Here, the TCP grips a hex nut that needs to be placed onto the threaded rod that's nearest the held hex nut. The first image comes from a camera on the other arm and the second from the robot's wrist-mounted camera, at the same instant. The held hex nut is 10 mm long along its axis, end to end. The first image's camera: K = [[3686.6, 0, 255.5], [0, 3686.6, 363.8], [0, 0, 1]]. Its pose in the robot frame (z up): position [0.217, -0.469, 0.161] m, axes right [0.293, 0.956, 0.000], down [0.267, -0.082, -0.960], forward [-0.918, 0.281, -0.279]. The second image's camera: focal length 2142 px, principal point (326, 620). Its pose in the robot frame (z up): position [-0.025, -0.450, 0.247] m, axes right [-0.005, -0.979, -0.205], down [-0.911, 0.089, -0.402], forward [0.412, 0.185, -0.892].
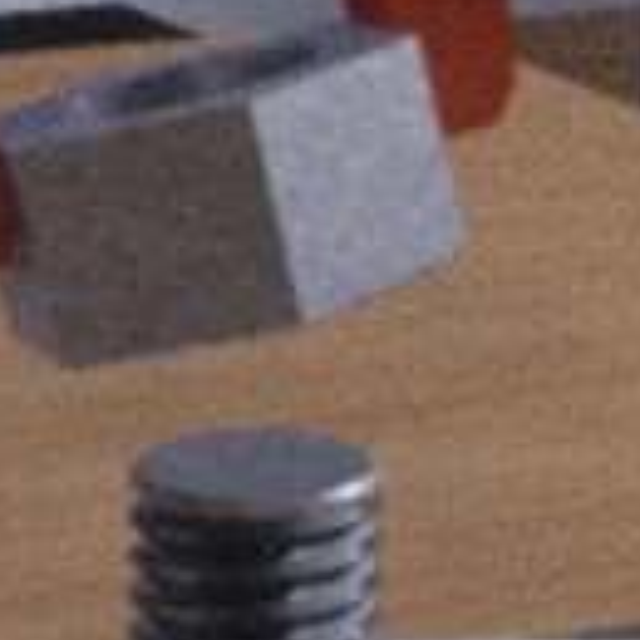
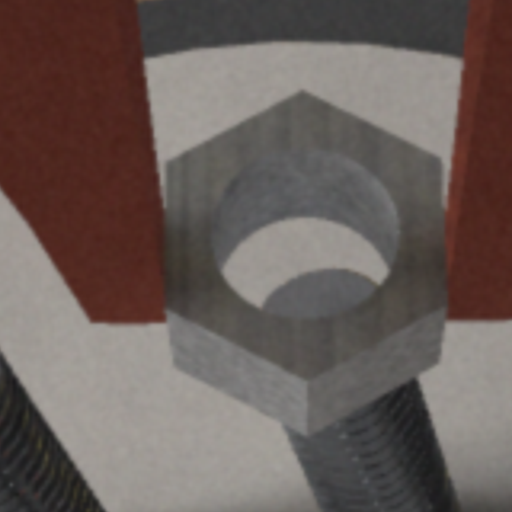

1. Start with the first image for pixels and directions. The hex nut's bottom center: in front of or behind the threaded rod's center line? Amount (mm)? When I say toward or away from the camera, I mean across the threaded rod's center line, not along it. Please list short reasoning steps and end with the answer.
The first image: bottom at (235, 298), threaded rod at (255, 463)
The second image: bottom at (305, 297), threaded rod at (321, 329)
Let g be the gap along the axis, d the offset away from the first image's camera, and s the offset to the right in the first image
s ≈ -0.9 mm
In the first image it looks 7.6 mm out along the axis: 0.95 g + 0.31 d = 7.6
In the second image it looks 2.6 mm out along the axis: 0.56 g - 0.68 d + 0.47 s = 2.6
Solving: g = 7.4 mm, d = 1.7 mm
So: 1.7 mm behind

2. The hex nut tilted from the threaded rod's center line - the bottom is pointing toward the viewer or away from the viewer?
toward

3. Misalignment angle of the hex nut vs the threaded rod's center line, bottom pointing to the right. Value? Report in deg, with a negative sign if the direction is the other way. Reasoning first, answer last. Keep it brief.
Bottom at (235, 298)
10 mm back along its center line: (183, 88)
If it were straight, that would be at (235, 84)
The difference has a component of 52.2 px to the left
At about 22.12 px/mm, that's 52.2 / 22.12 = 2.4 mm
Its top leans asin(2.4 / 10) = 14° that way, so its bottom points to the right
So: 14

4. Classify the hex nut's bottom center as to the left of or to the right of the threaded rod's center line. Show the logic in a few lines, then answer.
Bottom at (235, 298), threaded rod at (255, 463)
Gap along the axis ≈ 7.4 mm
Pushed straight on, it lands at (235, 452)
Its miss has a component of 19.3 px to the left
Scale that way ≈ 21.63 px/mm
Offset = 19.3 / 21.63 = 0.9 mm
So: left
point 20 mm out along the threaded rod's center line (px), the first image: (255, 35)
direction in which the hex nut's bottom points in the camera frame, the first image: [0.24, 0.95, 0.21]
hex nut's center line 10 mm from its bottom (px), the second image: (305, 233)
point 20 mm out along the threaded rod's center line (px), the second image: (261, 176)
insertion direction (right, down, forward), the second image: [0.20, 0.40, 0.89]
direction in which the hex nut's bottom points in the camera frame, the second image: [-0.01, 0.29, 0.96]
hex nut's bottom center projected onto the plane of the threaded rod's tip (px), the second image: (326, 349)

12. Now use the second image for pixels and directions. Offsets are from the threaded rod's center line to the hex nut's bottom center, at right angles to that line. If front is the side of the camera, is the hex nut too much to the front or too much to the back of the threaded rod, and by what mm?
Too much to the front, 1.9 mm.

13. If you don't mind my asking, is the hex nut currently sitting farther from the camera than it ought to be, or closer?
closer
